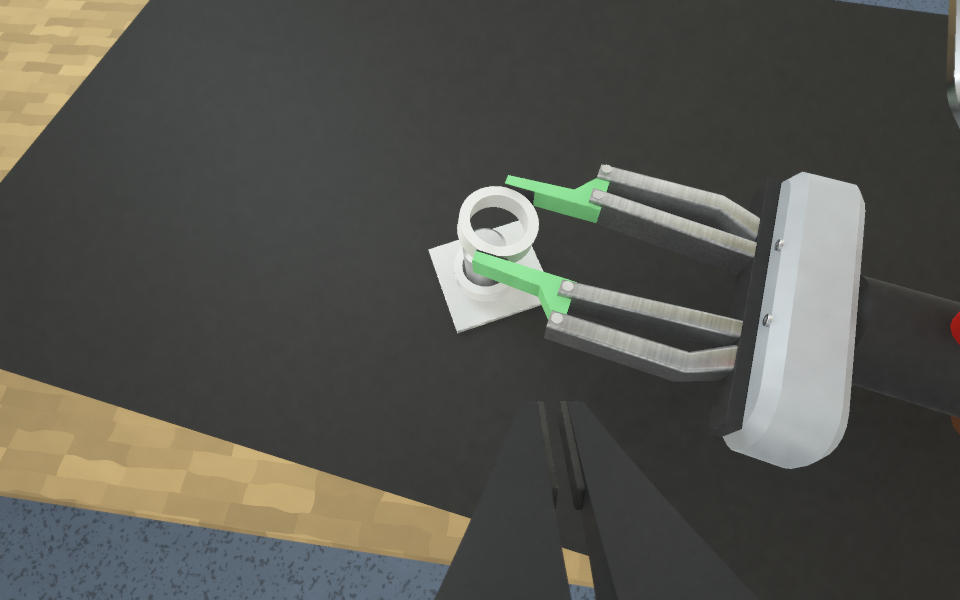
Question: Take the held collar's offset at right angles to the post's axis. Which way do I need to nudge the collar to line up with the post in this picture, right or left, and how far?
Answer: Left, 6.0 mm
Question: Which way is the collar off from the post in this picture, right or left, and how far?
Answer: Right, 6.0 mm
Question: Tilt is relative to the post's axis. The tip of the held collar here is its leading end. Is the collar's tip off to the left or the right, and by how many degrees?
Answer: The left, 10°
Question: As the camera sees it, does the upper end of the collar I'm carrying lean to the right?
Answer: Yes
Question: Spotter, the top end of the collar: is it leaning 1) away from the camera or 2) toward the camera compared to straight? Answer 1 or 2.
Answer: 2
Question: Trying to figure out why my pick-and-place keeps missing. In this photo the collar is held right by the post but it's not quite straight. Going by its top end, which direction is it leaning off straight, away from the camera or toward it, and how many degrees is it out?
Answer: Toward the camera, 2°
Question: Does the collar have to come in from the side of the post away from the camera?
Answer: No
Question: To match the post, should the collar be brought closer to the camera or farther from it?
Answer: Farther
